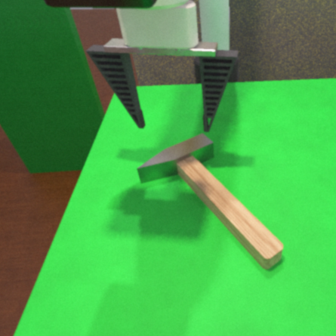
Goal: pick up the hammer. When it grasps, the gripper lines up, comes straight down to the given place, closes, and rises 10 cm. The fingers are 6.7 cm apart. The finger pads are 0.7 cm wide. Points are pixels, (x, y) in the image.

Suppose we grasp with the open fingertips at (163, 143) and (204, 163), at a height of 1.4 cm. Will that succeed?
Yes.
